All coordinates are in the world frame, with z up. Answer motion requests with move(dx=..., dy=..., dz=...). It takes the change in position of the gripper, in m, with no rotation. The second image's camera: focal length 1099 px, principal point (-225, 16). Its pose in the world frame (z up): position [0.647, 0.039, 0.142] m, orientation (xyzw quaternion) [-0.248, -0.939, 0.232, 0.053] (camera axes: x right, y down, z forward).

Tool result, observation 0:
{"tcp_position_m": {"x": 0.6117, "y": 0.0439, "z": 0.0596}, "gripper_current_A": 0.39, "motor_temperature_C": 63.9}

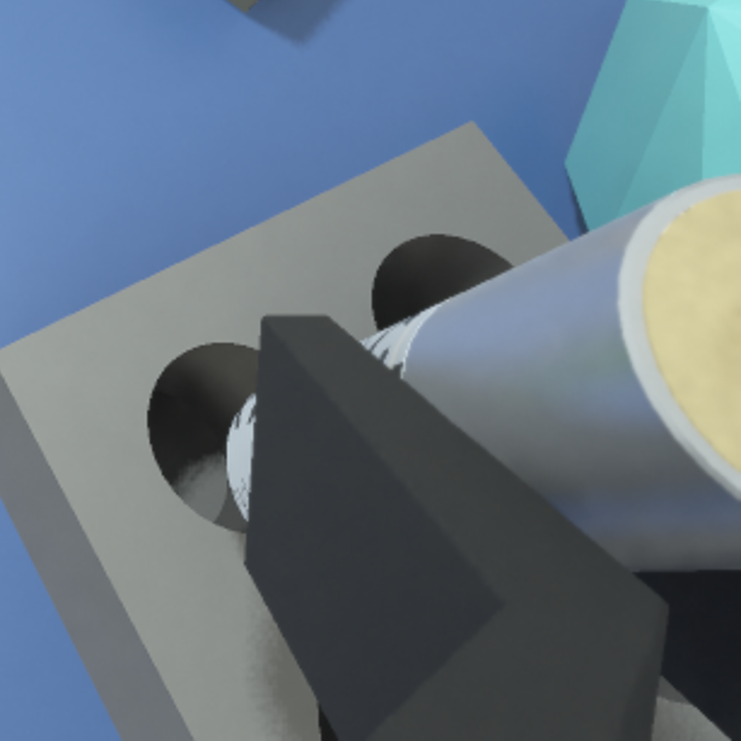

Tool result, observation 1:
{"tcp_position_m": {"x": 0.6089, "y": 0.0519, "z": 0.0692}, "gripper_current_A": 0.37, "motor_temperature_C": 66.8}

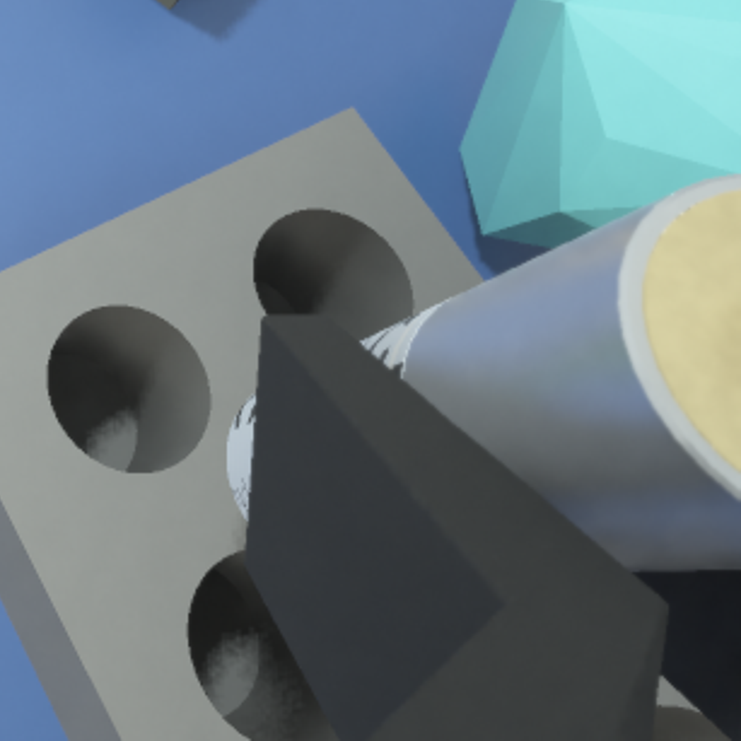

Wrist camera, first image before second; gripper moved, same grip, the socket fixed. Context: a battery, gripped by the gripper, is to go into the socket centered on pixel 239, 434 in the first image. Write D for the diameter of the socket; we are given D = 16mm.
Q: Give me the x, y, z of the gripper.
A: {"x": 0.6089, "y": 0.0519, "z": 0.0692}
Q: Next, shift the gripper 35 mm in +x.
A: move(dx=0.0350, dy=0.0000, dz=0.0000)
